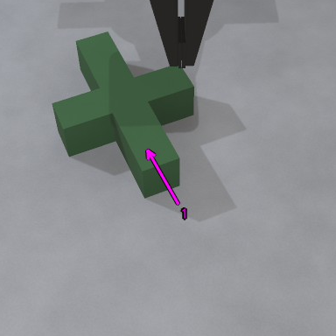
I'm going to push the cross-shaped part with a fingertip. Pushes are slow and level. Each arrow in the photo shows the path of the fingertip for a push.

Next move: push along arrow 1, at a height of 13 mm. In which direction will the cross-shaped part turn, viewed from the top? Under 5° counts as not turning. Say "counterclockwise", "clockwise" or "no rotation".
no rotation

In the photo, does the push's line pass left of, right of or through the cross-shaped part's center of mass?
Through it

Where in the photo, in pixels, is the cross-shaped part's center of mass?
[124, 109]

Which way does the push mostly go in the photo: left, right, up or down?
up

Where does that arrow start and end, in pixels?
From [177, 203] to [147, 150]
